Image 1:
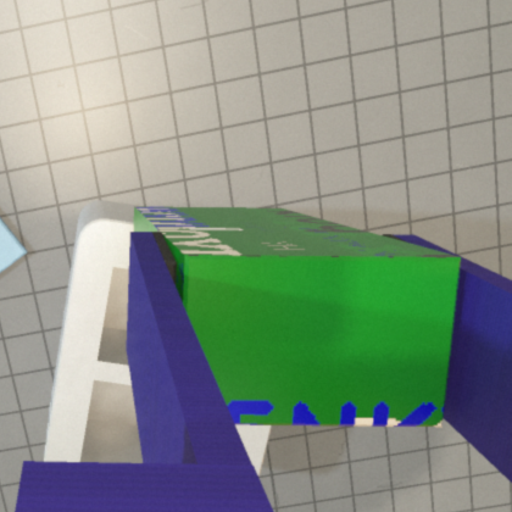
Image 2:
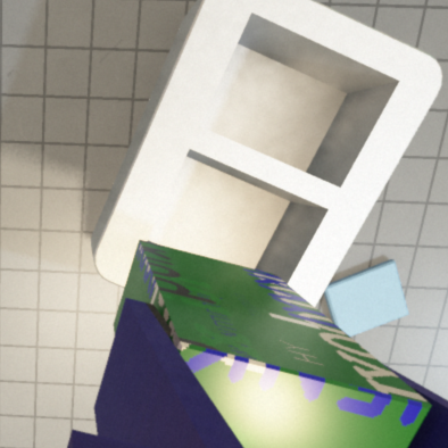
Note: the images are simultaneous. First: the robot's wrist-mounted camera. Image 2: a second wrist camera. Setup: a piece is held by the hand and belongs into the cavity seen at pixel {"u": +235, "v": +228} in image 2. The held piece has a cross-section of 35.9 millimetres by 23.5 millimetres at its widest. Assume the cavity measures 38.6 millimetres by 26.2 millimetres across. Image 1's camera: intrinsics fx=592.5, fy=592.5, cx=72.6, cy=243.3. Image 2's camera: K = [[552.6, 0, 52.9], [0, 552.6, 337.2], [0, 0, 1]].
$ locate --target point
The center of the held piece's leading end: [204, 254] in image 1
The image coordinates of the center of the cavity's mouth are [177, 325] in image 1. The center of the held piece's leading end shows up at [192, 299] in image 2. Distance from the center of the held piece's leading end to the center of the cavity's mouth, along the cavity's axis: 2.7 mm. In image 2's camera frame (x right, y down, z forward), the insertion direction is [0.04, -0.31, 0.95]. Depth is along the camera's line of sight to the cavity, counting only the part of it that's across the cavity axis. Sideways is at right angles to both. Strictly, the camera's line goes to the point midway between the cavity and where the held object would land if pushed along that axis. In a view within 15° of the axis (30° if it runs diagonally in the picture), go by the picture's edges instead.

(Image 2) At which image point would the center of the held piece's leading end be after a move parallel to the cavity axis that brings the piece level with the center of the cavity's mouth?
[190, 297]
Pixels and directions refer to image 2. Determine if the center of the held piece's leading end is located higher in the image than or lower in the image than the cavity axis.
Lower
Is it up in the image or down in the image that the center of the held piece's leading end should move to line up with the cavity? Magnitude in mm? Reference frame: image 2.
Up, 18 mm
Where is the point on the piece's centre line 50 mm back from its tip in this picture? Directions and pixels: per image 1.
[269, 305]
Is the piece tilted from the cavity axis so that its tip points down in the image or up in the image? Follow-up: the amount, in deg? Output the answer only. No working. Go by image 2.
Up, 4°
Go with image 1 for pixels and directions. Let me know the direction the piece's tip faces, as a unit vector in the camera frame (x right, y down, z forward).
[0.01, -0.15, 0.99]
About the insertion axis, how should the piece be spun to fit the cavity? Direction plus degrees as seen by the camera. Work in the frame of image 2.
CW 8°
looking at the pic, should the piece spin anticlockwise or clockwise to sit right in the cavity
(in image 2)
clockwise
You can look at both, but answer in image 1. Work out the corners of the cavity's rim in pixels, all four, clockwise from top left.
[112, 266], [261, 288], [240, 381], [96, 360]
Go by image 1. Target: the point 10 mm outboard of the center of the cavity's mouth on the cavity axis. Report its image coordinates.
[184, 339]
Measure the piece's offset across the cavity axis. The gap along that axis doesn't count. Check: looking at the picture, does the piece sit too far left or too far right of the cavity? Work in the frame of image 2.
Too far left
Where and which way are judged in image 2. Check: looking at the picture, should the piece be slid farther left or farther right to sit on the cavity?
Farther right
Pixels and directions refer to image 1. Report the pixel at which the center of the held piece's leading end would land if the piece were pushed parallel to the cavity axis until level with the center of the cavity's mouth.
[202, 251]
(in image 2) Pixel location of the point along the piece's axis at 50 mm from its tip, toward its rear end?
[239, 384]
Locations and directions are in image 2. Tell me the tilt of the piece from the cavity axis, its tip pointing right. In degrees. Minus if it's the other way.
1
